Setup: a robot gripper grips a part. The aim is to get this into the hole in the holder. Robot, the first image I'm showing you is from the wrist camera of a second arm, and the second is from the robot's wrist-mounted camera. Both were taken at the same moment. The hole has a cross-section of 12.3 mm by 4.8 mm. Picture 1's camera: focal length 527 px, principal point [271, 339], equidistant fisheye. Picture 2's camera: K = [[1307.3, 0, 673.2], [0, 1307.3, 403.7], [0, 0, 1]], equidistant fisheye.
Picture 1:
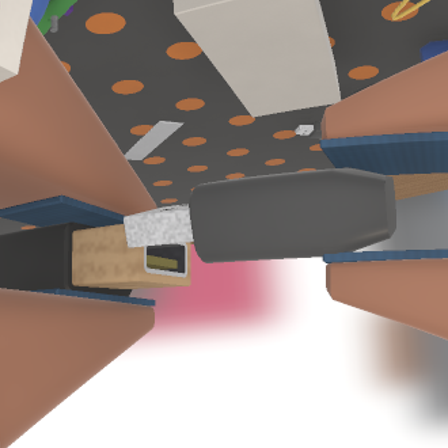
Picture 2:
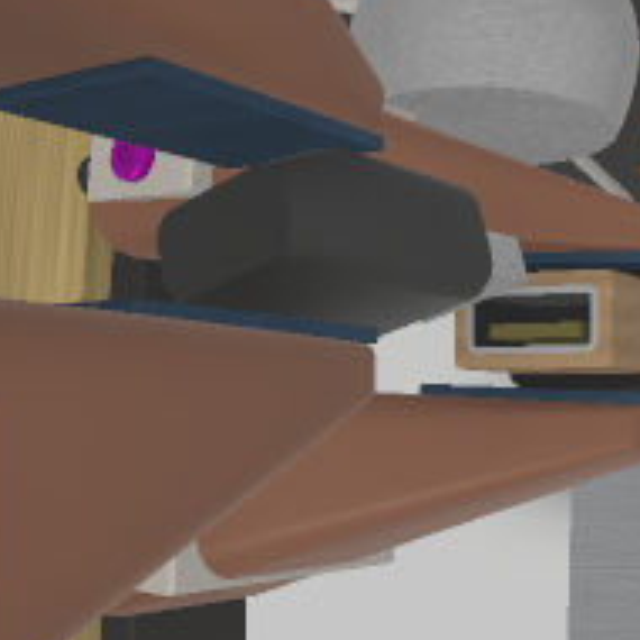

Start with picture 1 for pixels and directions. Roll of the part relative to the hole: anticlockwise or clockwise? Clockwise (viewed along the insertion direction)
Anticlockwise
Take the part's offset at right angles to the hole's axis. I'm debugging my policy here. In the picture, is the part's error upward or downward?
Upward
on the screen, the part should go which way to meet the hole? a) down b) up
a
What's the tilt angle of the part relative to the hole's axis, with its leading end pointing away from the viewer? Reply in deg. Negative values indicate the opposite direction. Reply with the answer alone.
0
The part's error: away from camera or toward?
Toward the camera.
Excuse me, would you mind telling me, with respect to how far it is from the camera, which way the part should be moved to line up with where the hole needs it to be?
Farther from the camera
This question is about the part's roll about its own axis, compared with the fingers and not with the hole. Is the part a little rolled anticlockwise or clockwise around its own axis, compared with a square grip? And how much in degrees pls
Anticlockwise, 17°
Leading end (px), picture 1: [146, 226]
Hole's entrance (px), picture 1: [166, 256]
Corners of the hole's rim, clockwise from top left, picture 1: [146, 236], [185, 245], [185, 273], [146, 267]
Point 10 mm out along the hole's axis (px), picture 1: [223, 251]
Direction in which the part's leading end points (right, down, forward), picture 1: [-0.94, 0.00, 0.33]
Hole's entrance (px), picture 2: [531, 320]
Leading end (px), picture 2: [470, 281]
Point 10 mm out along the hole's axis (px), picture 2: [477, 311]
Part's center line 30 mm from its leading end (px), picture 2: [273, 242]
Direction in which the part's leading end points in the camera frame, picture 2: [0.36, 0.02, 0.93]
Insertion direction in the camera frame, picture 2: [0.36, 0.02, 0.93]
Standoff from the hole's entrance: 0.1 mm
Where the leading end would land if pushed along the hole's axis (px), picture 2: [471, 281]
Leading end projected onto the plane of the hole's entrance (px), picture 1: [145, 226]
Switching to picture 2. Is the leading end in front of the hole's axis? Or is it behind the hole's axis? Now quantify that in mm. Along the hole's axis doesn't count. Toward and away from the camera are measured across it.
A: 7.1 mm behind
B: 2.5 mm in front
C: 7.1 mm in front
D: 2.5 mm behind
A
